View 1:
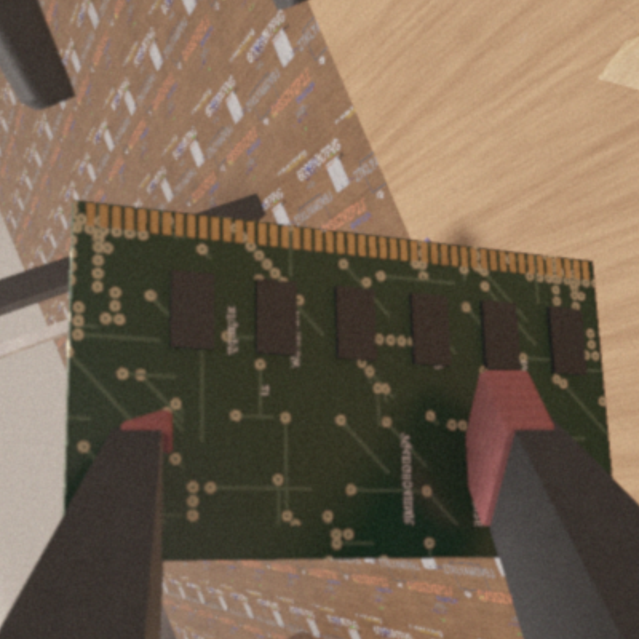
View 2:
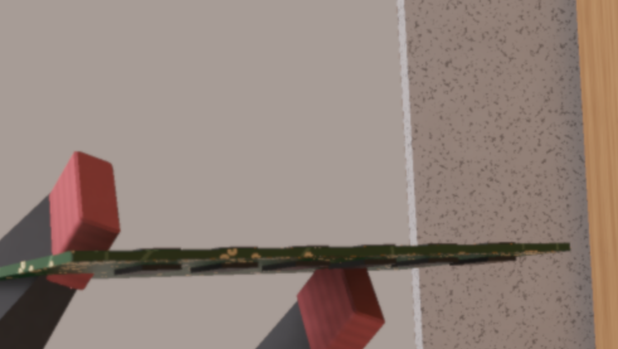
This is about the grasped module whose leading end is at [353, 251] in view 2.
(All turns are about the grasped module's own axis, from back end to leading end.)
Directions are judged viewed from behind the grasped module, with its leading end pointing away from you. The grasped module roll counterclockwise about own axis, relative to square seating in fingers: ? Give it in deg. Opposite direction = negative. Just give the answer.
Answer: -18
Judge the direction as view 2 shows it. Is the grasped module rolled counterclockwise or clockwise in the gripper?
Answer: counterclockwise
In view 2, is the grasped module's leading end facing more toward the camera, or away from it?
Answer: toward
